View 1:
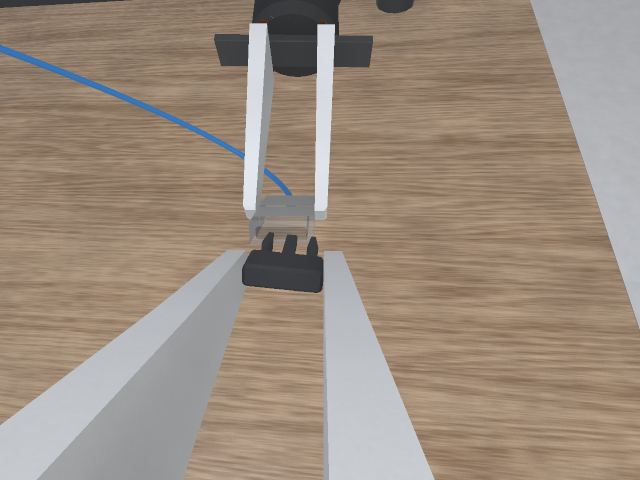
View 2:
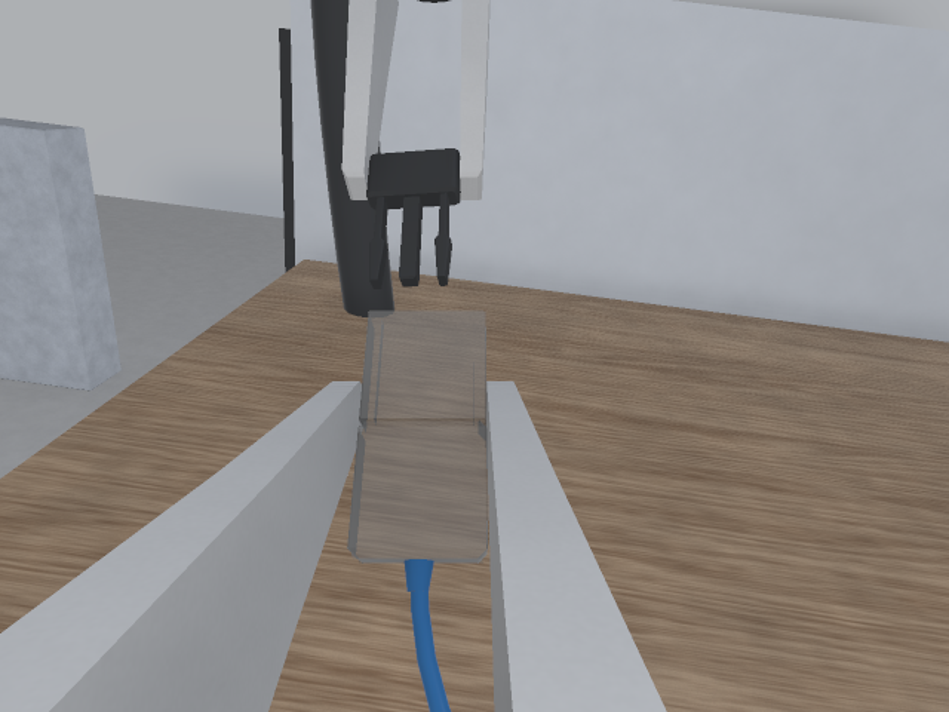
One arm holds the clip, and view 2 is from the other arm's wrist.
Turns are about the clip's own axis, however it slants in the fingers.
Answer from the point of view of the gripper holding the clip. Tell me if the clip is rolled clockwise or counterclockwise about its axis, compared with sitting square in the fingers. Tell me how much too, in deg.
6° clockwise
